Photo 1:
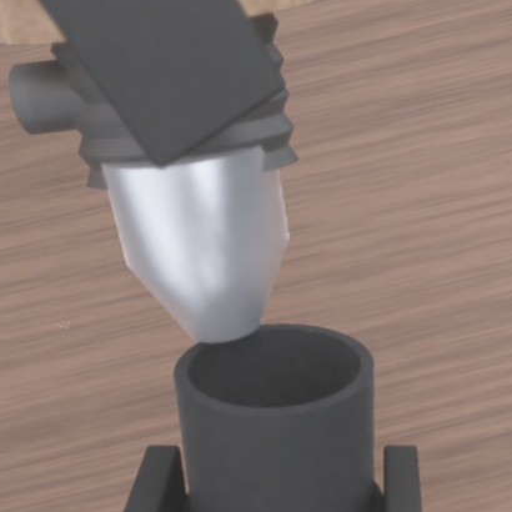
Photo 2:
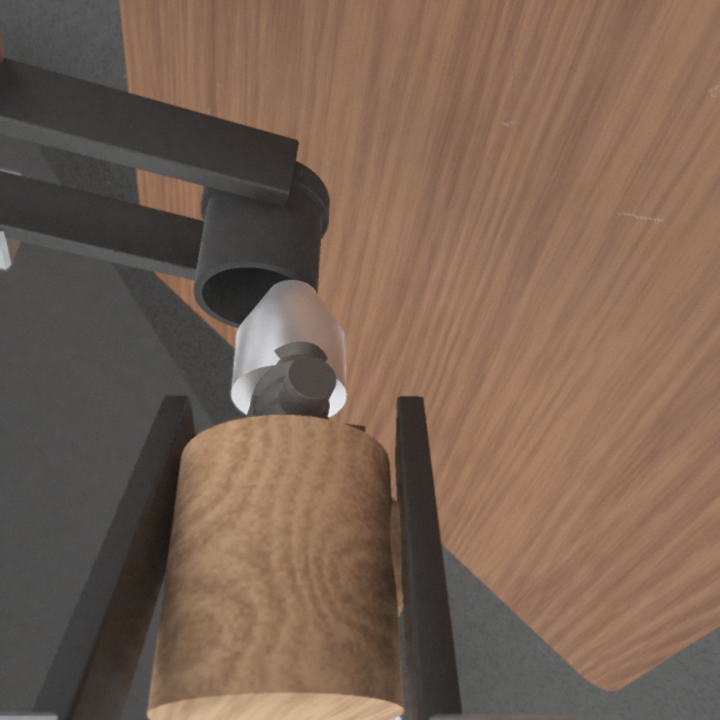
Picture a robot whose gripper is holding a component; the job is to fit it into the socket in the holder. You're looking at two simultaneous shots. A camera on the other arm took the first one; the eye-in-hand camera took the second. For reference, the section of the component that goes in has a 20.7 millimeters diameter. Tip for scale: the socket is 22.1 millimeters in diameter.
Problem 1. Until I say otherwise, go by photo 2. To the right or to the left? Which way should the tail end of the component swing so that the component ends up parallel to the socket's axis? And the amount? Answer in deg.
Left, 1.9°
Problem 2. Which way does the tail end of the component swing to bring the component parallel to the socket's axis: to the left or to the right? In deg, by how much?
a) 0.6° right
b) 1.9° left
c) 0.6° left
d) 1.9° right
b
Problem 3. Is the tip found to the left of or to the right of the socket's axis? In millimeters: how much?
Right, 7.4 mm
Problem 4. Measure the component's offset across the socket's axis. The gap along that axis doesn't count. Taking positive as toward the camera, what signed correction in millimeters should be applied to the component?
-6.2 mm
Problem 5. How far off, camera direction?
6.2 mm too close to the camera.
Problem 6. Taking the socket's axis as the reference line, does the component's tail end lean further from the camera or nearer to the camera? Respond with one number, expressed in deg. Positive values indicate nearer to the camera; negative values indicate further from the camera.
6.1
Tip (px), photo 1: [225, 327]
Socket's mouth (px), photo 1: [274, 365]
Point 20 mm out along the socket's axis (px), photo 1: [265, 212]
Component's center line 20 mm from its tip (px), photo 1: [193, 177]
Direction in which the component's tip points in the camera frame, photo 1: [0.11, 0.87, 0.49]
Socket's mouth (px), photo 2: [255, 299]
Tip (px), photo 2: [292, 295]
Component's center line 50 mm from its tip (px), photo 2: [284, 536]
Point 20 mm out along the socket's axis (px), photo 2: [246, 384]
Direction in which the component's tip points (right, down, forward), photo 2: [-0.03, -0.82, 0.57]
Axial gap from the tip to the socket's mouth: 2.3 mm
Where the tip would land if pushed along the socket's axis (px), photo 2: [293, 286]
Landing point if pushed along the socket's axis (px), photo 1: [226, 342]
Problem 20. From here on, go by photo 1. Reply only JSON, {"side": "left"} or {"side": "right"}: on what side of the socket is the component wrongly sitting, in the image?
{"side": "left"}
